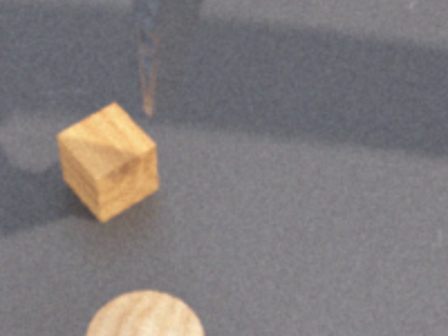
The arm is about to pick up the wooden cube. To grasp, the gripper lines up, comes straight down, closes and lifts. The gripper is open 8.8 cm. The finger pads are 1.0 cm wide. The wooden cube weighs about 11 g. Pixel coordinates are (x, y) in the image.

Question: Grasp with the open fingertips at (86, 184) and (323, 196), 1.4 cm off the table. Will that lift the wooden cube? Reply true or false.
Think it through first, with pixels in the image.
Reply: Way in: a finger hits the wooden cube at (76, 152).
Answer: false
